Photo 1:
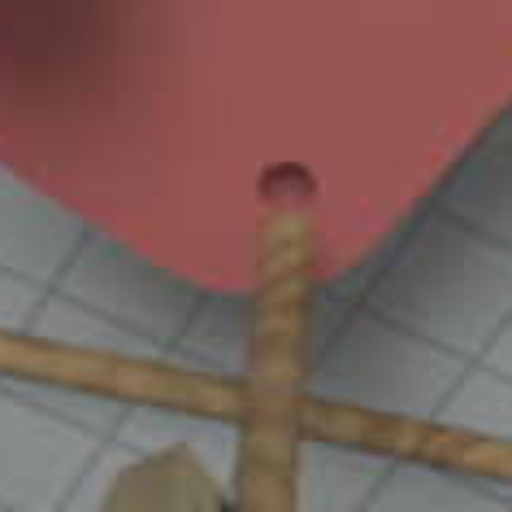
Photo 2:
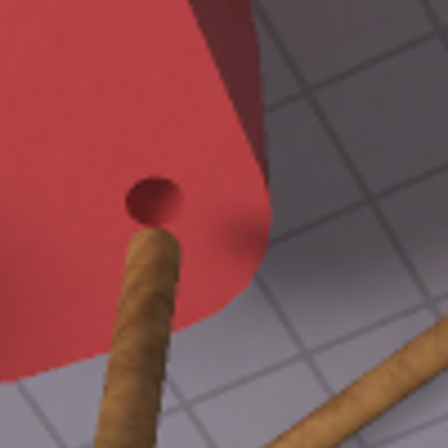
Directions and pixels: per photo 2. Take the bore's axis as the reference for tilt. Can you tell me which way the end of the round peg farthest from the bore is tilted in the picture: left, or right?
Left
